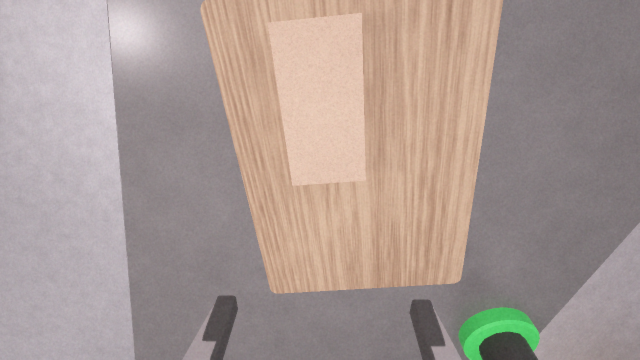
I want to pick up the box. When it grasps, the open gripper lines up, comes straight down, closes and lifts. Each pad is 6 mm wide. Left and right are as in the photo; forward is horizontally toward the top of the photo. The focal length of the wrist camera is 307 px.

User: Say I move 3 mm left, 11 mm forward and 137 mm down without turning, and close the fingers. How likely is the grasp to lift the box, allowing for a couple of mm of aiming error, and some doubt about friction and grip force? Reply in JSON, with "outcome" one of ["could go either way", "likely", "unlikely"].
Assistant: {"outcome": "could go either way"}

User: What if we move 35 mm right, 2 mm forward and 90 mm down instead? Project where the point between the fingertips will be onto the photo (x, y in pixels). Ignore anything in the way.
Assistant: (377, 192)

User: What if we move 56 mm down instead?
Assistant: (324, 224)
